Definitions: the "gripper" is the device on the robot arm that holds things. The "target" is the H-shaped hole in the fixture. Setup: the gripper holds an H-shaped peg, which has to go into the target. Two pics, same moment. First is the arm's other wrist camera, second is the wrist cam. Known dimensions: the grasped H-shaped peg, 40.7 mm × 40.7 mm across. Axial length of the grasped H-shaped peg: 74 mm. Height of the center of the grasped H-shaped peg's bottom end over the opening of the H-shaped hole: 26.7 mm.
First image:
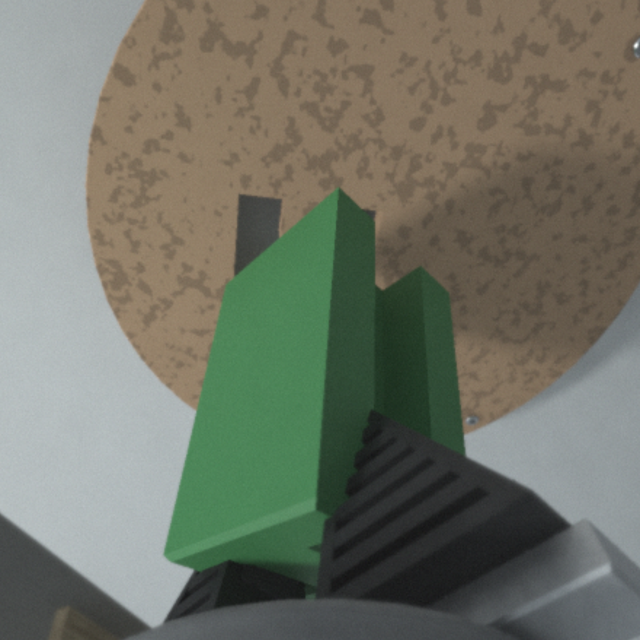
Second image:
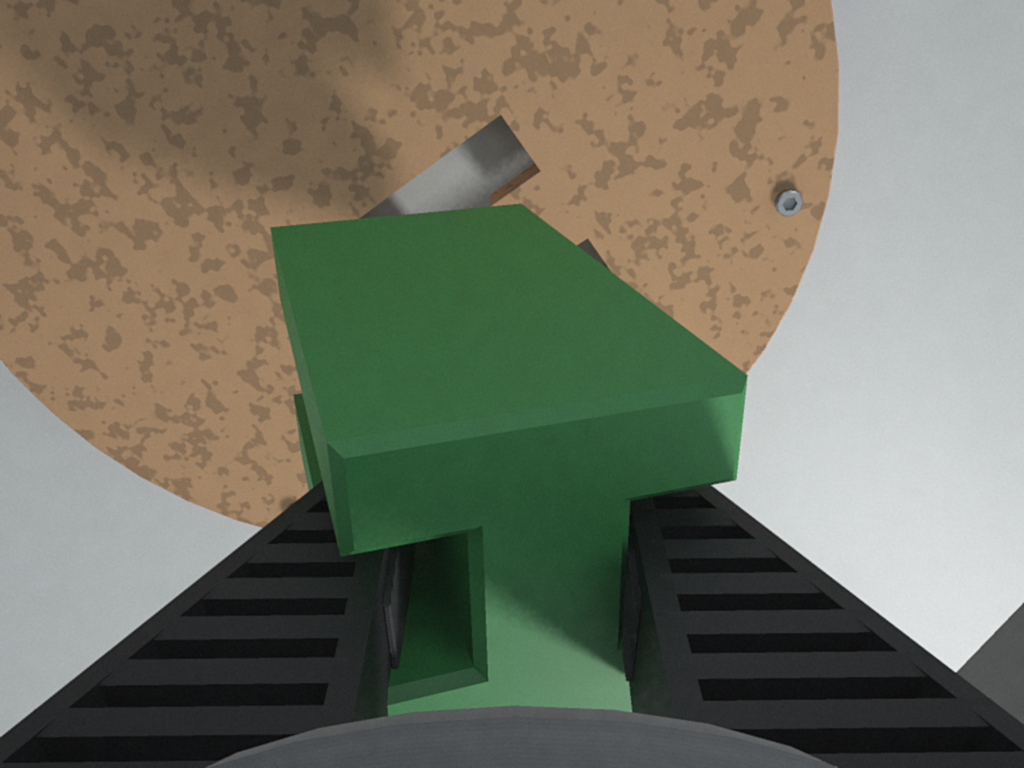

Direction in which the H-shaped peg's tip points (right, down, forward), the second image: [-0.30, -0.41, 0.86]
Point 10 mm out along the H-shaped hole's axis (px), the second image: [475, 284]
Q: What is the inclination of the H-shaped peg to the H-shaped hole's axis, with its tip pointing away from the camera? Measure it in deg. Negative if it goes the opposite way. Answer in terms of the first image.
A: -13
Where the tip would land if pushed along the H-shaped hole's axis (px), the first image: [325, 241]
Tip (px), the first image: [336, 285]
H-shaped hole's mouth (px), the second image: [477, 265]
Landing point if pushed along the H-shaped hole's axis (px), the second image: [420, 272]
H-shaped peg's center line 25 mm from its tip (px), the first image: [331, 360]
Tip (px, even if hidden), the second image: [407, 330]
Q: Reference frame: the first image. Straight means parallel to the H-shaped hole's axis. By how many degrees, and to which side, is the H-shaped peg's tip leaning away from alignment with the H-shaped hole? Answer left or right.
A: 12 degrees, right
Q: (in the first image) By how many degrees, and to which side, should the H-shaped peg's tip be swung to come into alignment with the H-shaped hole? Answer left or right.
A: 12 degrees, left
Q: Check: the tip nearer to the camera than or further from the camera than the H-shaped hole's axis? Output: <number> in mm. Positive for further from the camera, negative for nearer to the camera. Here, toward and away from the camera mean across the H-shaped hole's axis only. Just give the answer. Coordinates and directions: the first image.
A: -7.5
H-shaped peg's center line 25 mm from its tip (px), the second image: [441, 390]
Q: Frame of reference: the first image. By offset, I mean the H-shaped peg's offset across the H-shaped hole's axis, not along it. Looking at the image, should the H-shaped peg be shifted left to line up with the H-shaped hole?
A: Yes
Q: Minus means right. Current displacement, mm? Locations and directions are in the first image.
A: -8.4 mm
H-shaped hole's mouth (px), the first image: [302, 271]
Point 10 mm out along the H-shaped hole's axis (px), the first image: [305, 286]
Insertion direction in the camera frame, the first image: [-0.10, -0.66, 0.75]
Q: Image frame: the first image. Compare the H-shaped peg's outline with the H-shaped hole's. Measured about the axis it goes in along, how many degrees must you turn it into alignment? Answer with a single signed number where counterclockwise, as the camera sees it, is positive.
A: +35 degrees
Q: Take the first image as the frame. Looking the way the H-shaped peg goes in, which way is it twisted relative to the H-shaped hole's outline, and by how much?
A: Clockwise, 35°
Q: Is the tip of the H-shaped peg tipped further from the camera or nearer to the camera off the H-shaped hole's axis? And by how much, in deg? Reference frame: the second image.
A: Further, 7°
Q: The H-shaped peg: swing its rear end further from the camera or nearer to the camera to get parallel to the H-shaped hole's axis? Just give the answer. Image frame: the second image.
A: Further
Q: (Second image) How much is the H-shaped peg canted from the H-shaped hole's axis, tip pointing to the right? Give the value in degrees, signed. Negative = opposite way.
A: -16
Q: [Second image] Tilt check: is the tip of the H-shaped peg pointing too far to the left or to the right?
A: left
